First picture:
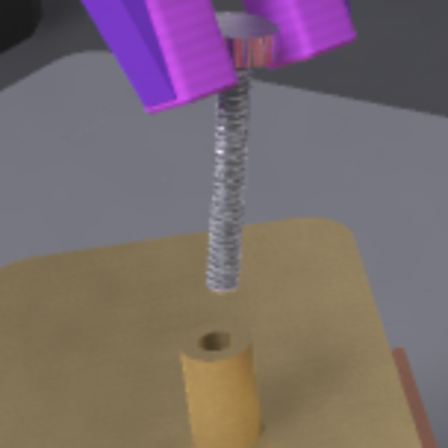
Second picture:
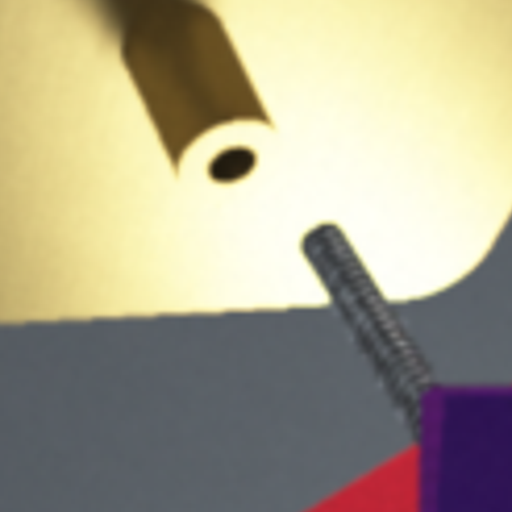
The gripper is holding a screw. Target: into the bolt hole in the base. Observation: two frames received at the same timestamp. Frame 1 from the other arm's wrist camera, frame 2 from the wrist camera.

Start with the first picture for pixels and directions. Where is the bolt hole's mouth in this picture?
(215, 341)
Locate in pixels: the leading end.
(222, 285)
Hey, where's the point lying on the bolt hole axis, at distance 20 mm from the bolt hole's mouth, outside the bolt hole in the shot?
(196, 194)
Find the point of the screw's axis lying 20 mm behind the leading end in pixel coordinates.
(232, 127)
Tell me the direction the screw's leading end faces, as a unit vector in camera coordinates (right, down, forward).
[-0.06, 0.97, 0.25]
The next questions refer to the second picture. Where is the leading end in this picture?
(320, 239)
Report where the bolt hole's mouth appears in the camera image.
(232, 165)
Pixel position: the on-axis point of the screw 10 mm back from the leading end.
(374, 325)
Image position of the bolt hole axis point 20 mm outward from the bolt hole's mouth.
(330, 366)
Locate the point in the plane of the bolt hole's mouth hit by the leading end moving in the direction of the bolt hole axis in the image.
(275, 150)
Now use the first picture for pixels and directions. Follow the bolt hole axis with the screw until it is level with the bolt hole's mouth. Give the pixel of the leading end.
(231, 353)
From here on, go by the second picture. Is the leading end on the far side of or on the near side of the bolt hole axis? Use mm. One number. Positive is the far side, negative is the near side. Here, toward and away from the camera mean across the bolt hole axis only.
1
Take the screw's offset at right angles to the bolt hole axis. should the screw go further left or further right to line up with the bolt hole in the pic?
further left
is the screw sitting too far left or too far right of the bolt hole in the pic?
too far right
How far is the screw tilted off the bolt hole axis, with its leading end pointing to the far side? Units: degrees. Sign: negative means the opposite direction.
10
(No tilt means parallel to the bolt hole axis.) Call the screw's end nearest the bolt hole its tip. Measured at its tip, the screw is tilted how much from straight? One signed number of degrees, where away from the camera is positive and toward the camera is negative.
+10°
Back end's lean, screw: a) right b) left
a
